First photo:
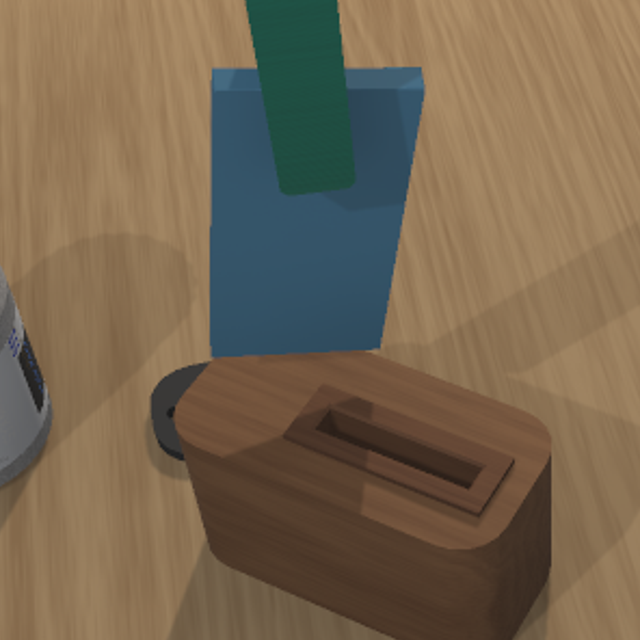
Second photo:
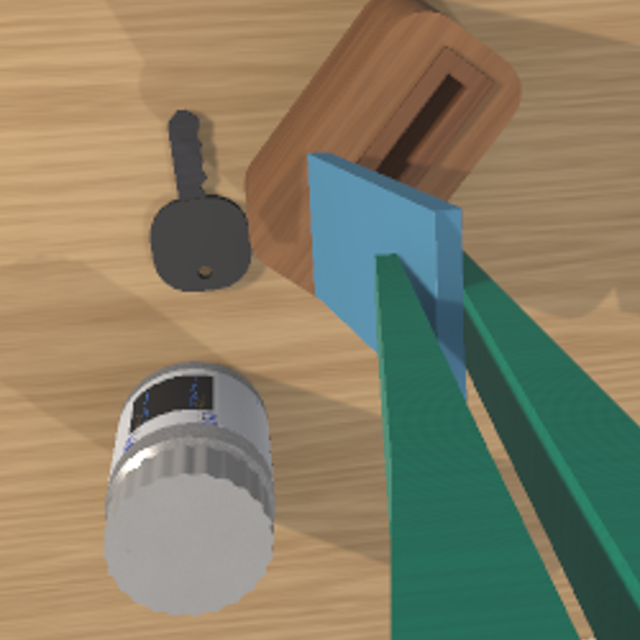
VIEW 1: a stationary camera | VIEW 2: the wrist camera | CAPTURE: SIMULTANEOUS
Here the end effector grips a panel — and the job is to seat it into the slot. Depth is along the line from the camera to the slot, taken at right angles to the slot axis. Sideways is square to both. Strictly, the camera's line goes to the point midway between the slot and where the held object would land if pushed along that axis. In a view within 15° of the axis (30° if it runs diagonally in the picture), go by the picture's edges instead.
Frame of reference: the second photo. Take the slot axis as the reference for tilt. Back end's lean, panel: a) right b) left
a

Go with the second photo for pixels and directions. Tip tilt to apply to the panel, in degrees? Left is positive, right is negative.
-13°

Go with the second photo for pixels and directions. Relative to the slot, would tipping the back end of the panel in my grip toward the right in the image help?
No

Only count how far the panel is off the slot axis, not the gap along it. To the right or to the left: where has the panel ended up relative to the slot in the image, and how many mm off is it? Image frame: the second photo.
To the left, 27.7 mm

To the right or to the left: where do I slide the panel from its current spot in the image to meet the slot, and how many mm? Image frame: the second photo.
To the right, 27.7 mm

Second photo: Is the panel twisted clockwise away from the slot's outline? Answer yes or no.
No

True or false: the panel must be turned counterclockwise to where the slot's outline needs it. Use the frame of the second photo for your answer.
False

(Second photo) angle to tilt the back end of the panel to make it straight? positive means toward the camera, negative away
-4°

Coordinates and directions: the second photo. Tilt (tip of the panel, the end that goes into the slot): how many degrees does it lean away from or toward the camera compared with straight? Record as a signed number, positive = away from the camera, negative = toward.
4°

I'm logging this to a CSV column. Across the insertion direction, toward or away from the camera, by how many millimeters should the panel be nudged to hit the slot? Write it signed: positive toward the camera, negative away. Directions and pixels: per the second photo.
5.9

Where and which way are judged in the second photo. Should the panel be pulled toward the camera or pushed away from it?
pulled

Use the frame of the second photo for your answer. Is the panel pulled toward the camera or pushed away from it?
pushed
